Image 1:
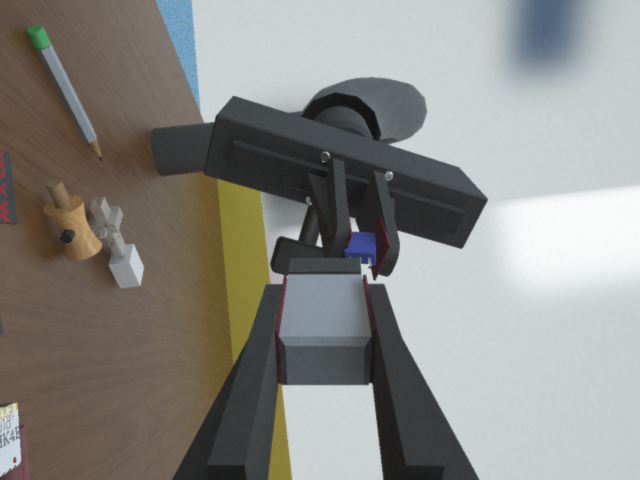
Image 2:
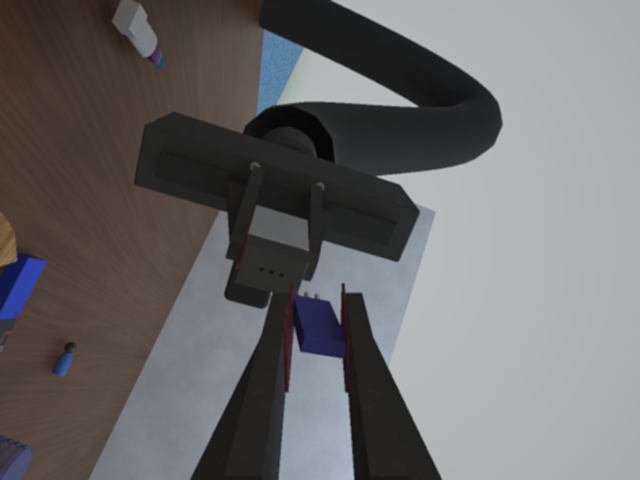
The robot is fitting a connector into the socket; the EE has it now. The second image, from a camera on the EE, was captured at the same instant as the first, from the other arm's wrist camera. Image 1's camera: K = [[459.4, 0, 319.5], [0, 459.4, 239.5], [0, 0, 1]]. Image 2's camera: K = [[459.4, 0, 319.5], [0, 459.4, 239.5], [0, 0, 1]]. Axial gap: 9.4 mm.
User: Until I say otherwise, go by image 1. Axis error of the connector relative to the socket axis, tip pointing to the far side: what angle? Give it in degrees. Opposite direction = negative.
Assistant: -7.8

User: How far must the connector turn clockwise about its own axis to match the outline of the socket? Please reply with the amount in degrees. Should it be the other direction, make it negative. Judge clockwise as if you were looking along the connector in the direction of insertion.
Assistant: +2.5

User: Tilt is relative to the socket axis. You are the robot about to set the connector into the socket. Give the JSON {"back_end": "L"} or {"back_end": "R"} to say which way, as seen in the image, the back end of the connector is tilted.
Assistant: {"back_end": "R"}

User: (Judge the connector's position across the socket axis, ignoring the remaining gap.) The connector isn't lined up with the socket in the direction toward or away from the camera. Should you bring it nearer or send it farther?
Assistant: Nearer

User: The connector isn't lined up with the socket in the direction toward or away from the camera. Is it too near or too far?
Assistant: Too far

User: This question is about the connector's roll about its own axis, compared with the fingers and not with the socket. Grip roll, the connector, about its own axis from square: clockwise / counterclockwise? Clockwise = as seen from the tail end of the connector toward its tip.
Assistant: Clockwise
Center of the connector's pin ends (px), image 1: (359, 266)
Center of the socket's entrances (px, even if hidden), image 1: (325, 277)
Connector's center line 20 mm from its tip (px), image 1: (360, 248)
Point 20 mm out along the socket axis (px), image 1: (325, 250)
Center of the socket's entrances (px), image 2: (271, 272)
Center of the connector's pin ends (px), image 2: (306, 293)
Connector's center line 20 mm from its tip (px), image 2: (315, 321)
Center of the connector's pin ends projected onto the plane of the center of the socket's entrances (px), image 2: (305, 279)
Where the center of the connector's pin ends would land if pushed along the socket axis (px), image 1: (361, 280)

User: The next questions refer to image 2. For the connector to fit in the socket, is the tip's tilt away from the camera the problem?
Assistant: Yes

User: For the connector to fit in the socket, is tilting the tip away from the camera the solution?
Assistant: No
